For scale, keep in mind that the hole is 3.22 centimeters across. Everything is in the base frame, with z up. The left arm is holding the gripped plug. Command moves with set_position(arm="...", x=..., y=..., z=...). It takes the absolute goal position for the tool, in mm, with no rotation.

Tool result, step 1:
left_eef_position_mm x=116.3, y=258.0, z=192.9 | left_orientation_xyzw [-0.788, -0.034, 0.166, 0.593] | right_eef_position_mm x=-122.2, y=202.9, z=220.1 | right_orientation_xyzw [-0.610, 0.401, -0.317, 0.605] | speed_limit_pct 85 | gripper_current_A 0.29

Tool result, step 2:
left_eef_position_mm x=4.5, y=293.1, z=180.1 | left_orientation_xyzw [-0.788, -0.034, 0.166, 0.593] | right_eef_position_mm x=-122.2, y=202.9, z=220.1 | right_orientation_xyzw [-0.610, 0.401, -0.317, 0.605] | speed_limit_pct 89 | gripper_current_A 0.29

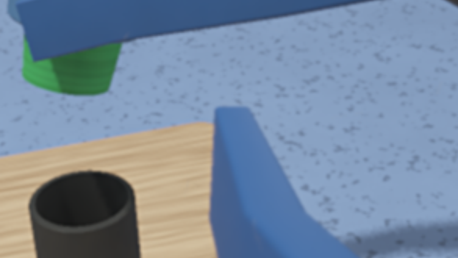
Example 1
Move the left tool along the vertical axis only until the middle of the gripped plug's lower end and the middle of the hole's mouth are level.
set_position(arm="left", x=4.5, y=293.1, z=134.8)

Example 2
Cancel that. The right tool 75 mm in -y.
set_position(arm="right", x=-122.2, y=127.9, z=220.1)
